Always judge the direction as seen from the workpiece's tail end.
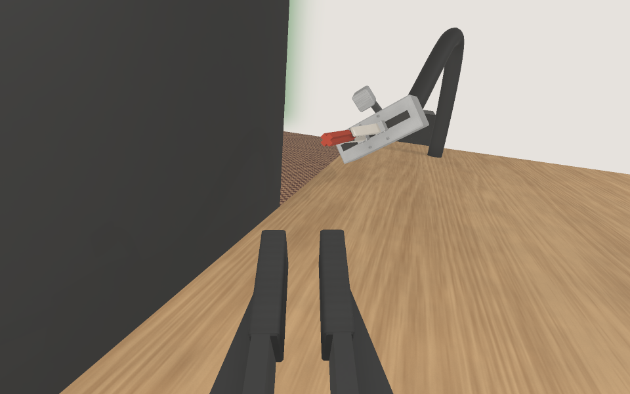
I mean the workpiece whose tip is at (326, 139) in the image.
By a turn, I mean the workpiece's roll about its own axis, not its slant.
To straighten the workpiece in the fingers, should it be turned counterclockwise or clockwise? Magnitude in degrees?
counterclockwise, 17°
